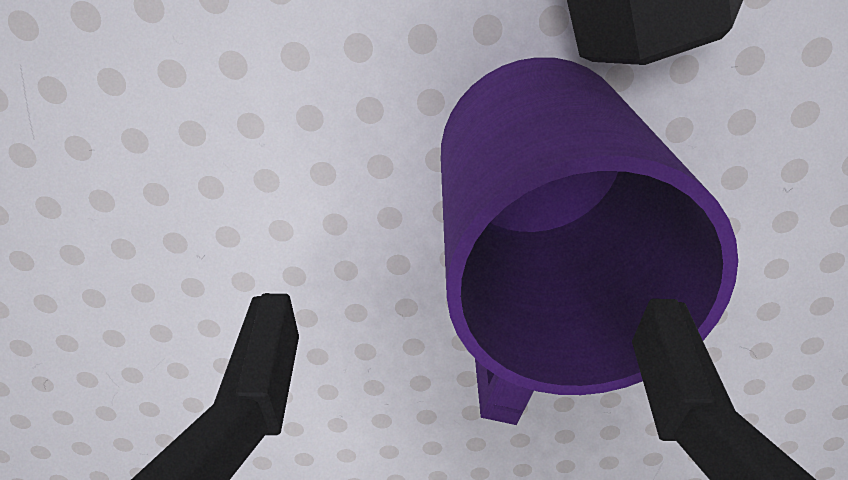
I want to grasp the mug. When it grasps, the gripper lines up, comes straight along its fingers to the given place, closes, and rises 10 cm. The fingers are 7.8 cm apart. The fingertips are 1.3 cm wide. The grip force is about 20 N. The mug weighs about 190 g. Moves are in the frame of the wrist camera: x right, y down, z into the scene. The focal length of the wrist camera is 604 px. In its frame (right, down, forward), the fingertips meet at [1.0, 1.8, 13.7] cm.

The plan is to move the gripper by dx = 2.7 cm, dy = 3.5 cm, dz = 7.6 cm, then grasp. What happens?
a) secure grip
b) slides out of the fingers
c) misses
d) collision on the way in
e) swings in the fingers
b

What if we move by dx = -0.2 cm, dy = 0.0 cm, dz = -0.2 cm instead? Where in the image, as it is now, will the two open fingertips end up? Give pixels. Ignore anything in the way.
[285, 316] and [635, 321]

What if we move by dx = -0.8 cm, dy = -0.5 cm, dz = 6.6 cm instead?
[312, 275] and [544, 278]
